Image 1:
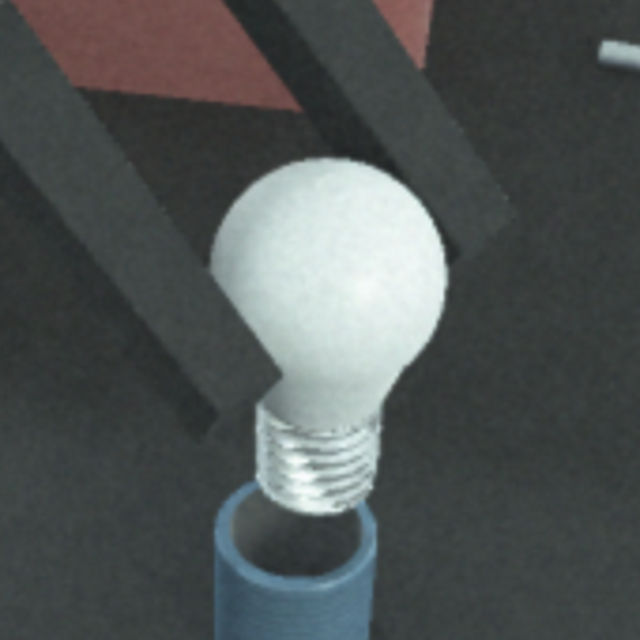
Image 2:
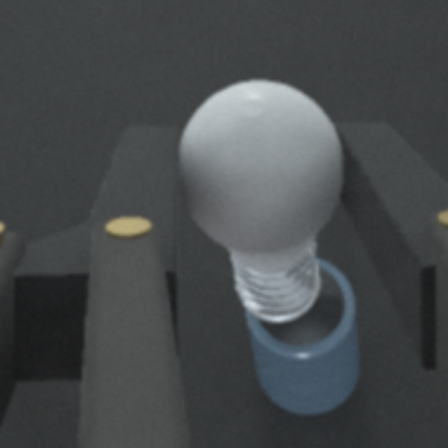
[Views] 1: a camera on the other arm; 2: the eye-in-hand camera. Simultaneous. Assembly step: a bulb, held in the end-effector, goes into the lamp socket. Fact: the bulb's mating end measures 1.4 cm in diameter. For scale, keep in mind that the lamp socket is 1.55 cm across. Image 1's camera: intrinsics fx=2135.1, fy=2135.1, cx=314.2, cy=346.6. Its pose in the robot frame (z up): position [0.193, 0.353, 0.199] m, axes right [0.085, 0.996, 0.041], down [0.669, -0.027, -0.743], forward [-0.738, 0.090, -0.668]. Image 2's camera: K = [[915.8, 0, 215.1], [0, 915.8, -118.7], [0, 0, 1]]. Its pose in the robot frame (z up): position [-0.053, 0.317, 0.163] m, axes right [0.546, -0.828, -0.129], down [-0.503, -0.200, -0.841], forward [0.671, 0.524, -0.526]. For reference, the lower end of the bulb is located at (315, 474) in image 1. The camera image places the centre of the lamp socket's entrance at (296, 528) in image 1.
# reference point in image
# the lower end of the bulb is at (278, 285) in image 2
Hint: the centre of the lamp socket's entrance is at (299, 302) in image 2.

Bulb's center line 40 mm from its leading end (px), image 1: (332, 199)
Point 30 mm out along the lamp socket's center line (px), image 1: (306, 335)
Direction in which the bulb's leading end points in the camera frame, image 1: [-0.04, 0.74, 0.67]
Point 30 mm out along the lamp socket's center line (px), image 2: (284, 186)
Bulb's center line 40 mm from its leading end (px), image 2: (252, 117)
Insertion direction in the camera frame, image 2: [0.13, 0.84, 0.53]
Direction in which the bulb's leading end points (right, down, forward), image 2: [0.13, 0.84, 0.53]
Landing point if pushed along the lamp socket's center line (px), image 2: (282, 308)
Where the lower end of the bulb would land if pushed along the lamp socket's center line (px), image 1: (313, 513)
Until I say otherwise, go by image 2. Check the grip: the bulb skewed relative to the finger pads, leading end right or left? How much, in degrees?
Right, 8°
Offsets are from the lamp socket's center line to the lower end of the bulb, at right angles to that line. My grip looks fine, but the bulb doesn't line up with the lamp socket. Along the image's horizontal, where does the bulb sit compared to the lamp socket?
To the left of it.
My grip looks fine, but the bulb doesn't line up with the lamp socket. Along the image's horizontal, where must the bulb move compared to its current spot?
To the right of it.
